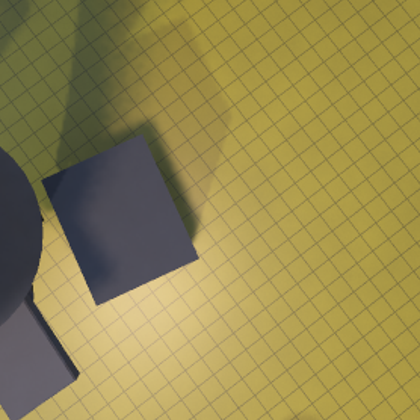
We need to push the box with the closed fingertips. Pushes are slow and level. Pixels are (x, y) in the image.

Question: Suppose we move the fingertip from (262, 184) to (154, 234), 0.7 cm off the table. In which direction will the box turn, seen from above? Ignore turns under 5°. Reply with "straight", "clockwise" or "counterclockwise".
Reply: clockwise

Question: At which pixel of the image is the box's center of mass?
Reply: (124, 216)

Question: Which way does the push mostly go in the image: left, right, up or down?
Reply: left
